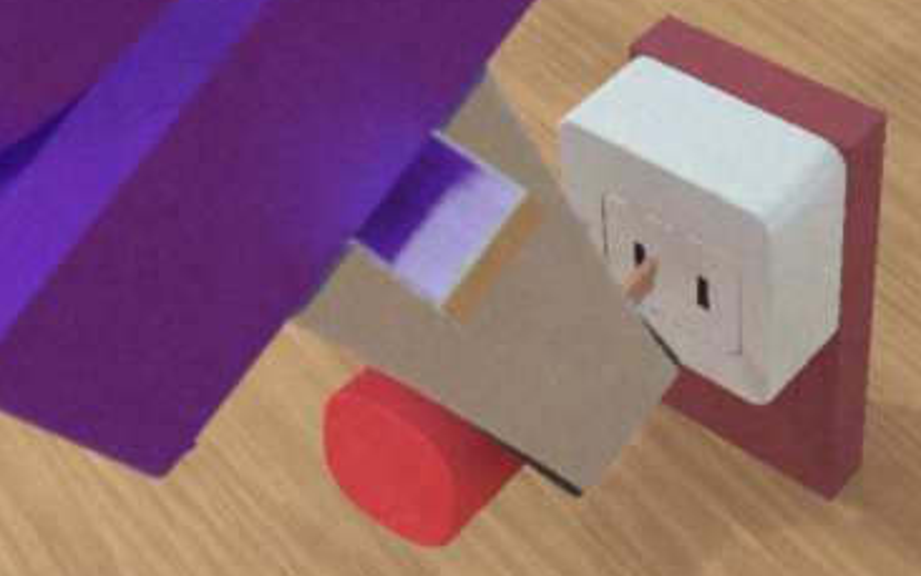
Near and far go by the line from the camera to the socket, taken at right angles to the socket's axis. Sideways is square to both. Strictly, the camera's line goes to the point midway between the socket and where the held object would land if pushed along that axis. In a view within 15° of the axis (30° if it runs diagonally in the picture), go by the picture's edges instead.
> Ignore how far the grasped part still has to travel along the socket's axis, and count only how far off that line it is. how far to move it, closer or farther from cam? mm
farther, 5.6 mm
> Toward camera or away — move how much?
5.6 mm away from the camera.
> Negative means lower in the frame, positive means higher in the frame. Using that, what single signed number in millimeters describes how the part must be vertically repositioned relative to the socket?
-8.2 mm
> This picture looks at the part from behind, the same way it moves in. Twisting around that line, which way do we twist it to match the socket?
Counterclockwise.
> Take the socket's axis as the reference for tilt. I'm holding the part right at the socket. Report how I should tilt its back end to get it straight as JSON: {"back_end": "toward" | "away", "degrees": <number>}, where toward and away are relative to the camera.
{"back_end": "away", "degrees": 8}
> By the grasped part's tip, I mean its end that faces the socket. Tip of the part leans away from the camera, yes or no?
Yes
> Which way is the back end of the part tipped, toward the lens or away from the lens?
Toward the lens
